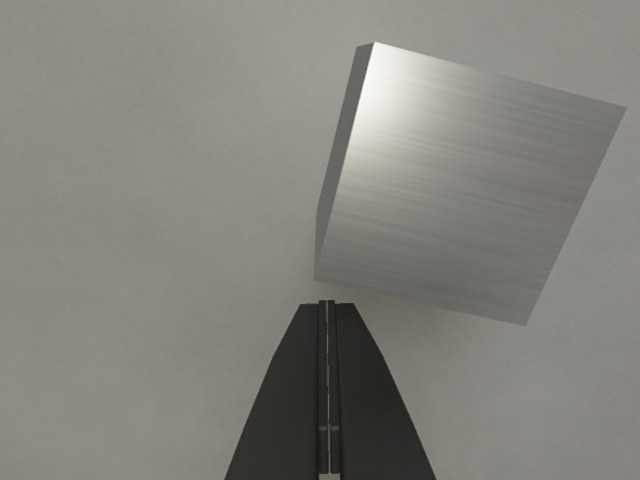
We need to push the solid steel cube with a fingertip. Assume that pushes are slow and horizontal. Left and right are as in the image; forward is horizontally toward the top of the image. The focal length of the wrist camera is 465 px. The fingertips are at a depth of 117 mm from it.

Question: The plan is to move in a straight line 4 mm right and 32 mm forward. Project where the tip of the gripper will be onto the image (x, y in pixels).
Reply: (346, 197)

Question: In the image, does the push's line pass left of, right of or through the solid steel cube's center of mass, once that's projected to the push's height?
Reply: Left of it

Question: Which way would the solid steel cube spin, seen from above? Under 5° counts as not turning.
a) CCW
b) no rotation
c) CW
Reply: c
